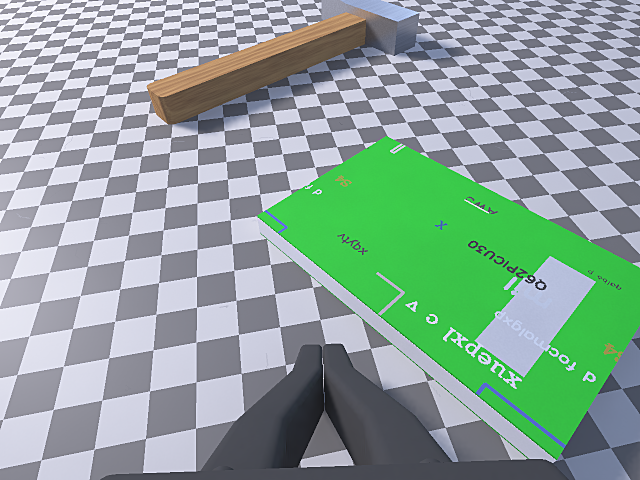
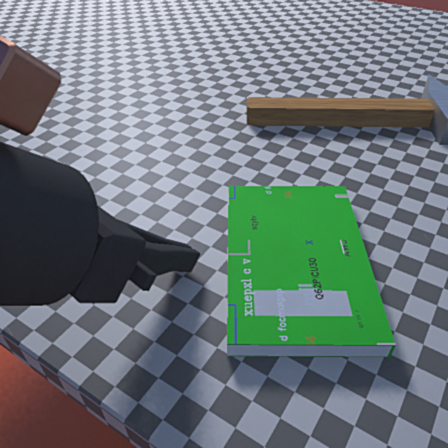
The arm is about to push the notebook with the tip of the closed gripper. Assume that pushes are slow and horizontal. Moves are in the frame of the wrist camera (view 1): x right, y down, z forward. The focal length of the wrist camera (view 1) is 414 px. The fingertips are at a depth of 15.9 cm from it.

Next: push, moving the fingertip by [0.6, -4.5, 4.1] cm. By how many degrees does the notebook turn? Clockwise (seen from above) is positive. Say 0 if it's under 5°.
17
